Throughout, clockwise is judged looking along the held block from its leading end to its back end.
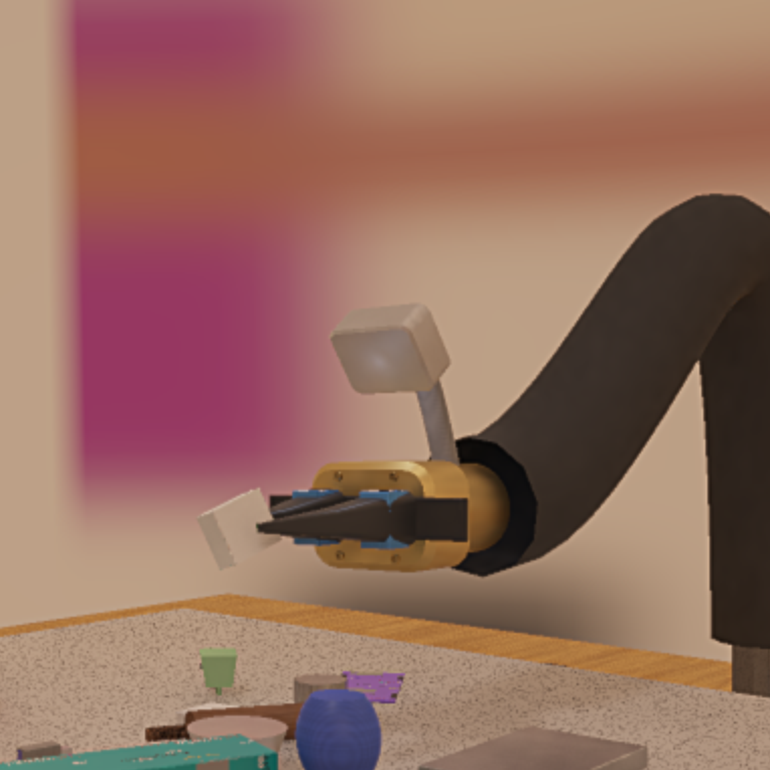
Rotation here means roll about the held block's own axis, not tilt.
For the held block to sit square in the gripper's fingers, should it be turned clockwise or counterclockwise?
clockwise

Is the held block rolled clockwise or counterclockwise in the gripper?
counterclockwise
